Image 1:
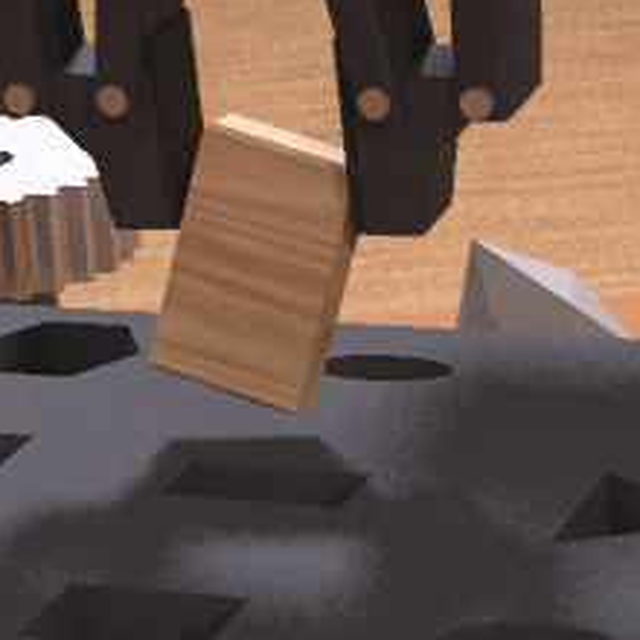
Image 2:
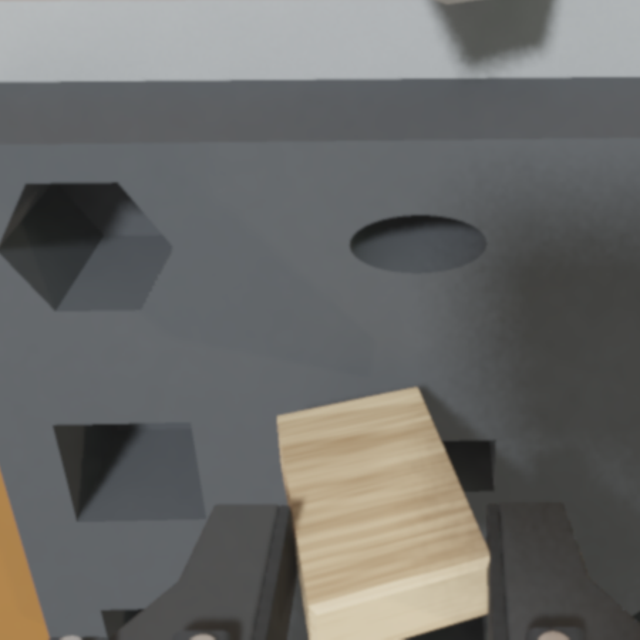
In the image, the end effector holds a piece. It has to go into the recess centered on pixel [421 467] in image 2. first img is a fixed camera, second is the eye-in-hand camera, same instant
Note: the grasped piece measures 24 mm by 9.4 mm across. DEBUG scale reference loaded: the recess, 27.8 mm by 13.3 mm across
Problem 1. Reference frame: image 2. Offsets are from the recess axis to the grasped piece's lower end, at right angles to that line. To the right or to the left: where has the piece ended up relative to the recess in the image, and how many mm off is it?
To the left, 13.5 mm

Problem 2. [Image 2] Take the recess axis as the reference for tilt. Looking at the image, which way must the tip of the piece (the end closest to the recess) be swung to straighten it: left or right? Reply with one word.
right

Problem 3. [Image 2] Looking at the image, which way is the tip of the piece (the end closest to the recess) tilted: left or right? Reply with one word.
left

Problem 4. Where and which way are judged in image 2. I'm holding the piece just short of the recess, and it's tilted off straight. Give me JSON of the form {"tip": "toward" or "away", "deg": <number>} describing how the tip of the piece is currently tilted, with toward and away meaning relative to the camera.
{"tip": "away", "deg": 8}

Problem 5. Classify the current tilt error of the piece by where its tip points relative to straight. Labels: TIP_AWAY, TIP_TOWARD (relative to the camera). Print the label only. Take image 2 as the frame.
TIP_AWAY

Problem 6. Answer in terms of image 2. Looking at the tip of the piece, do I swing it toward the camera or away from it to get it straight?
Toward

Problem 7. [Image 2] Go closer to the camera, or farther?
Farther.

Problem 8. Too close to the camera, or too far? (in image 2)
Too close.
